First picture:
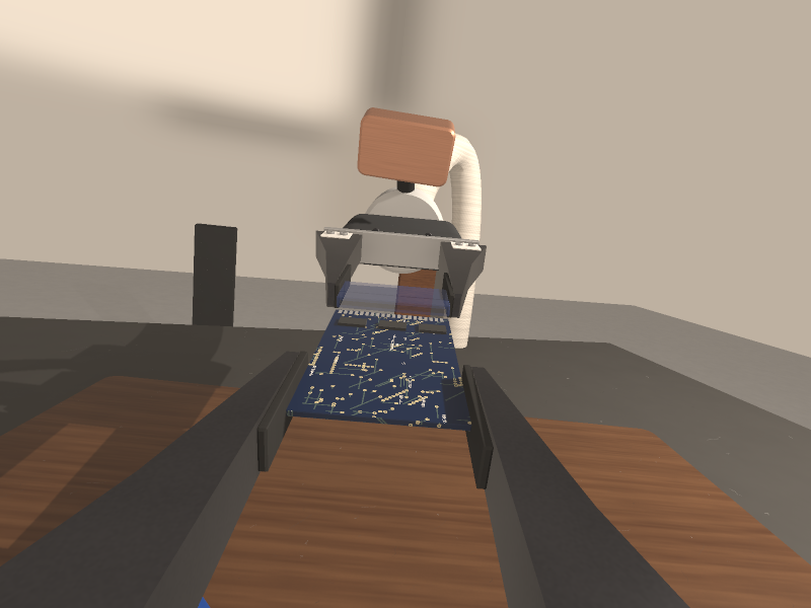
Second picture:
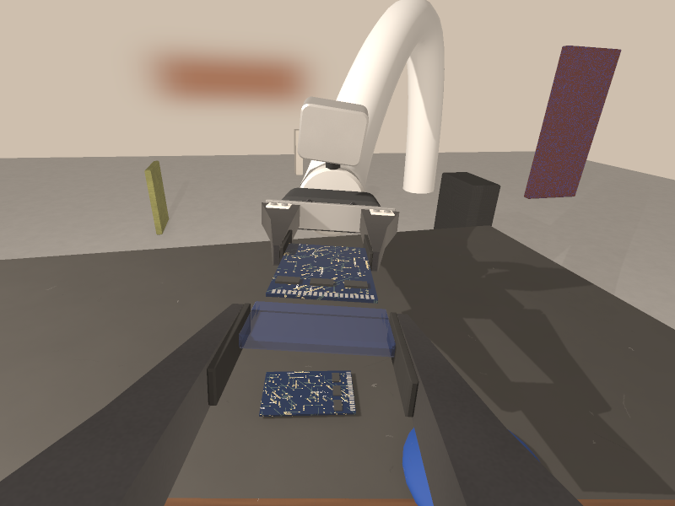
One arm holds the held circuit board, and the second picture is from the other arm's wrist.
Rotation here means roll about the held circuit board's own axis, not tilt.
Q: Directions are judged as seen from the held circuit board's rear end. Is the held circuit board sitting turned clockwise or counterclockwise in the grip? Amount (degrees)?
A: 0°
